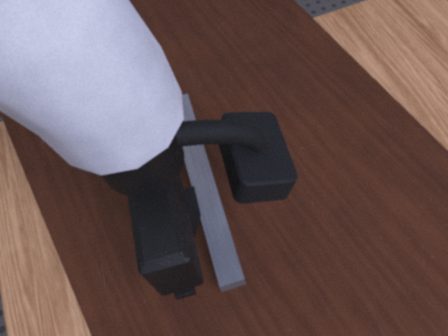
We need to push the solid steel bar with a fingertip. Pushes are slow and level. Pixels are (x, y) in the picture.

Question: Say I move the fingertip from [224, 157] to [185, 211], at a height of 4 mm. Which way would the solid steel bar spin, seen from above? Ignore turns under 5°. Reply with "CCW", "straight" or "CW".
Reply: straight

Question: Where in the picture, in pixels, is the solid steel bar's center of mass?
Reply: [202, 182]

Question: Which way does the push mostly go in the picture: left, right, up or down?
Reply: down
